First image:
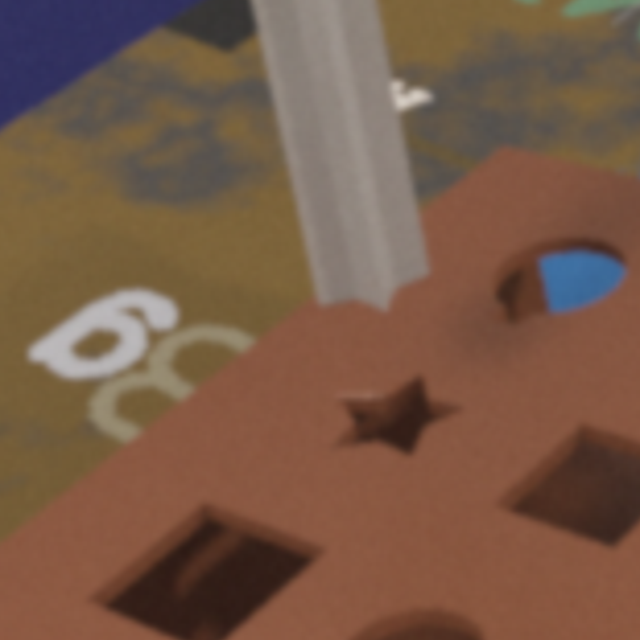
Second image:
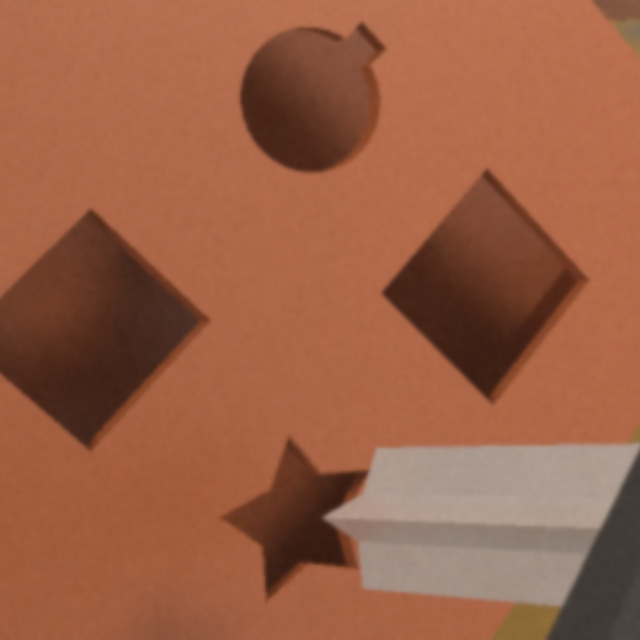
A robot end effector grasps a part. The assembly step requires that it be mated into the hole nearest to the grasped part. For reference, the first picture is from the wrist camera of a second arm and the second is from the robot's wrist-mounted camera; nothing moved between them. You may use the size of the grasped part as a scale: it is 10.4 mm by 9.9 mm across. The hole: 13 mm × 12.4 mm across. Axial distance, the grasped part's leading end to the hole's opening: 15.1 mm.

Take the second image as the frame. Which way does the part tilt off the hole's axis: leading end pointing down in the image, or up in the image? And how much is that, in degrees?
1° down
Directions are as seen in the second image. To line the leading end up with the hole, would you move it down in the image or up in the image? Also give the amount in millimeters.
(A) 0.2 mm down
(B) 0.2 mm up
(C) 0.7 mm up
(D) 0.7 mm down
D
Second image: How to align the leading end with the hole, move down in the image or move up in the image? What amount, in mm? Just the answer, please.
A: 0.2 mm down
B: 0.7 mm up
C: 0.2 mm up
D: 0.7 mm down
D
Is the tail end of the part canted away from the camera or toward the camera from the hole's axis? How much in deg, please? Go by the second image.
2° toward
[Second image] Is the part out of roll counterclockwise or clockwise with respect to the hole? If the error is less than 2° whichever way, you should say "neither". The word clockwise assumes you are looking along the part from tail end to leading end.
neither
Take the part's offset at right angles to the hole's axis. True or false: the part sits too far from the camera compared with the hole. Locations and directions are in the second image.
False
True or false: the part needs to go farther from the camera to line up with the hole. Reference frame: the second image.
True
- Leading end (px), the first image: (370, 283)
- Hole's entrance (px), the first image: (393, 415)
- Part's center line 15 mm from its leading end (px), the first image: (341, 143)
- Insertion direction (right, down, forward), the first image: [0.21, 0.88, 0.42]
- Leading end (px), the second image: (387, 517)
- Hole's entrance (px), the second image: (302, 518)
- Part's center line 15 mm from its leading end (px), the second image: (491, 521)
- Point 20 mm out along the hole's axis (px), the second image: (433, 530)
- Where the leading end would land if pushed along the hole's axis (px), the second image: (291, 509)
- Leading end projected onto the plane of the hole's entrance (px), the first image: (404, 418)
